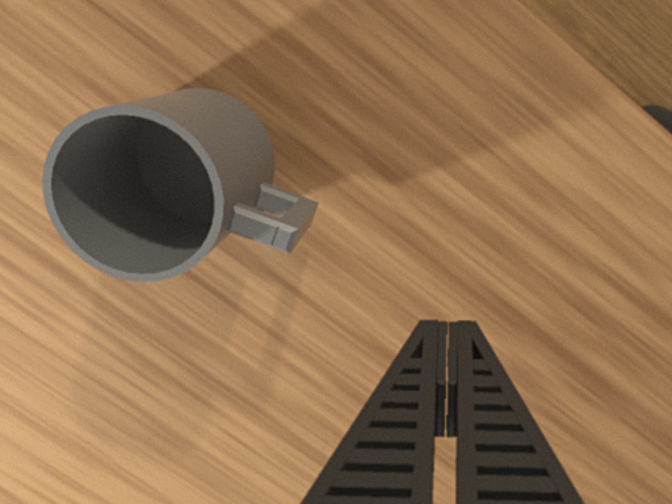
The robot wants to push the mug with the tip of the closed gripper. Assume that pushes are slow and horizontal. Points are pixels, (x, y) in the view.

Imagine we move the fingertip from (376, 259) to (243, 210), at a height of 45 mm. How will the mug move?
It slides along with almost no turn.
